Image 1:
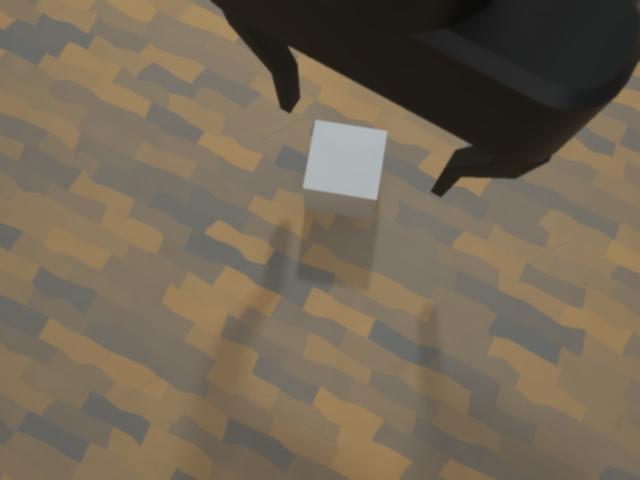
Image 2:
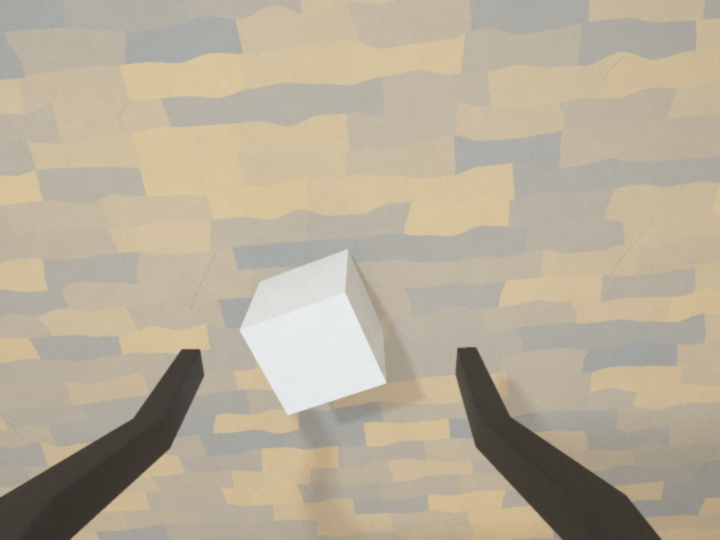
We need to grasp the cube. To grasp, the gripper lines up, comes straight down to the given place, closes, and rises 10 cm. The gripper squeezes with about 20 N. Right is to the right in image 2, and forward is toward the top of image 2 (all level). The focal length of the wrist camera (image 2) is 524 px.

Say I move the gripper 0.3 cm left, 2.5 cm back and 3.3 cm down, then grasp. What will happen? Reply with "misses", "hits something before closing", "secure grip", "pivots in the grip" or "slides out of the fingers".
slides out of the fingers

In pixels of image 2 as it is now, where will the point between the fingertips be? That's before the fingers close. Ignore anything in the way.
[328, 368]

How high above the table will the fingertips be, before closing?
1.3 cm

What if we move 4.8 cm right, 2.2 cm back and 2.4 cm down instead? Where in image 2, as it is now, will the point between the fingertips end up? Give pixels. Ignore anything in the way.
[474, 375]

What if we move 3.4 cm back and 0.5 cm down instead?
[332, 442]
